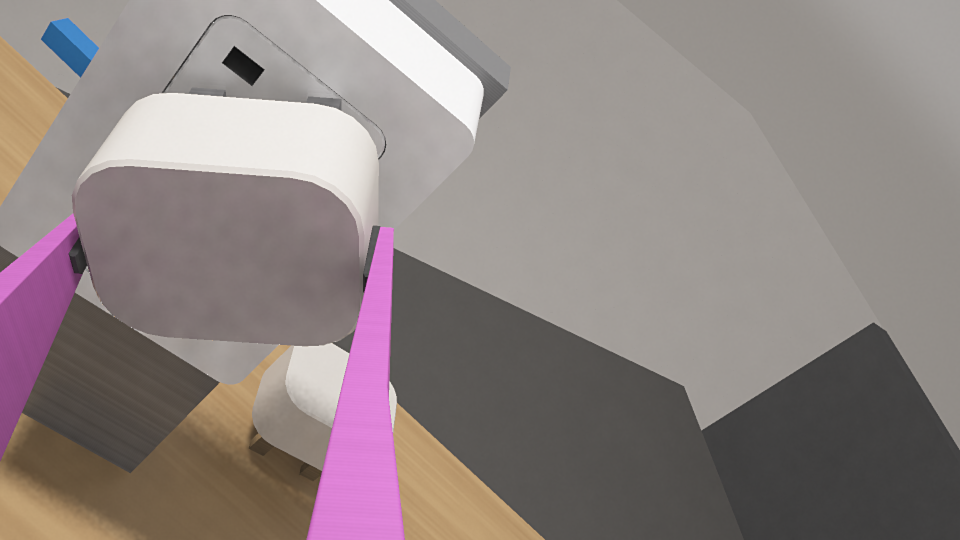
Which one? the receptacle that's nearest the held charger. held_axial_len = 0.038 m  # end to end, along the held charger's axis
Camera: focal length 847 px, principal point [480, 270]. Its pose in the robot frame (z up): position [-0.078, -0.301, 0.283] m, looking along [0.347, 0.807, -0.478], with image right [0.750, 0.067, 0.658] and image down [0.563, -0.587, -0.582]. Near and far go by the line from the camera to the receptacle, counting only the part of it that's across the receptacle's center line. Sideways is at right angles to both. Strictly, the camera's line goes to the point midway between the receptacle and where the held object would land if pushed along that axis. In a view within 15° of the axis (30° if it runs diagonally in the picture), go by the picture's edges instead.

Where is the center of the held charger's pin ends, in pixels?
[272, 144]

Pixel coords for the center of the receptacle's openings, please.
[264, 135]

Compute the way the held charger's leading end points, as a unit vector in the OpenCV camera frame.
[0.02, -0.63, 0.78]

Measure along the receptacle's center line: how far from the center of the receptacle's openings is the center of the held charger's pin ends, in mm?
0.8 mm

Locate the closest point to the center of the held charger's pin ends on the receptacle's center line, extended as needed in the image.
[263, 137]

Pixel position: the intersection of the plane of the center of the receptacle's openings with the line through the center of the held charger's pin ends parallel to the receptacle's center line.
[273, 142]

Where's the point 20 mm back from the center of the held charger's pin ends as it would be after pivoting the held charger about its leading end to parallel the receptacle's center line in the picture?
[240, 194]

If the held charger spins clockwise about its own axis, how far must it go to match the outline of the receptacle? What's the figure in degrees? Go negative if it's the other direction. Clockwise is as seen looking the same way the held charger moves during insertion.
+37

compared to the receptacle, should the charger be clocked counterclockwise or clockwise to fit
clockwise

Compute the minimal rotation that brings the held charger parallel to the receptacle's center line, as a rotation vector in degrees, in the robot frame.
[0, 0, -5]

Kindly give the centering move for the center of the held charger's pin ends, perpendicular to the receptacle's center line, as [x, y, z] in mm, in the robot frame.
[-2.1, 0.0, 0.1]

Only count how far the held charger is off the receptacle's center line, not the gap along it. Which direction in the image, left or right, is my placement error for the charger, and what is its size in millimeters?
Right, 2.1 mm

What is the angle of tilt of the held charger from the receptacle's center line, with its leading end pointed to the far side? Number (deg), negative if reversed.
-1

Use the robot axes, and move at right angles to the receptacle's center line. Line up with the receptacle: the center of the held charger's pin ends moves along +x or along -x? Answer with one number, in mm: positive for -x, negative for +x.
+2.1

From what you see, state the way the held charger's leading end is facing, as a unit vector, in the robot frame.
[-0.07, 1.00, 0.00]

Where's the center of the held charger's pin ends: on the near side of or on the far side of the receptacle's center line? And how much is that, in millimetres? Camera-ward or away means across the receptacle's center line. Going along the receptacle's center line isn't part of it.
0.3 mm to the far side

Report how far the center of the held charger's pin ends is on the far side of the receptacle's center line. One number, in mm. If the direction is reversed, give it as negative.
+0.3
